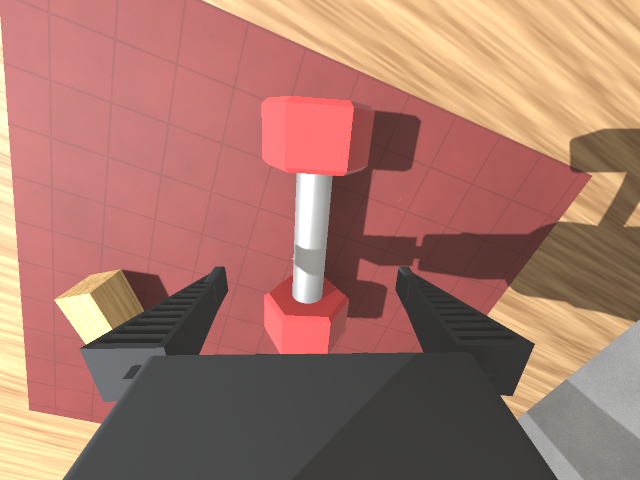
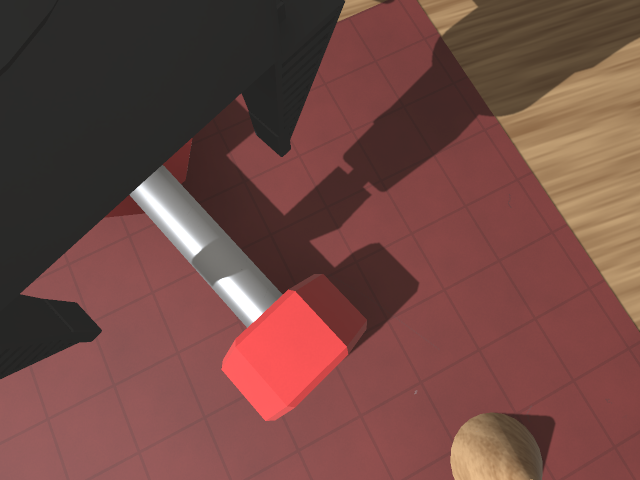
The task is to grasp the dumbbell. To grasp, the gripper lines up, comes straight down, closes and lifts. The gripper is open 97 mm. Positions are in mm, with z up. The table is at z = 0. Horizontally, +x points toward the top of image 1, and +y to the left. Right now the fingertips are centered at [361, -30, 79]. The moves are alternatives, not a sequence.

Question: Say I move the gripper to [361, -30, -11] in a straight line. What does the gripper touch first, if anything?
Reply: The table

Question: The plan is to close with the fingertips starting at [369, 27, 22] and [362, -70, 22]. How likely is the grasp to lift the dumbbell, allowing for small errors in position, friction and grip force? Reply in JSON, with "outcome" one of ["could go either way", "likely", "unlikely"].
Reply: {"outcome": "likely"}
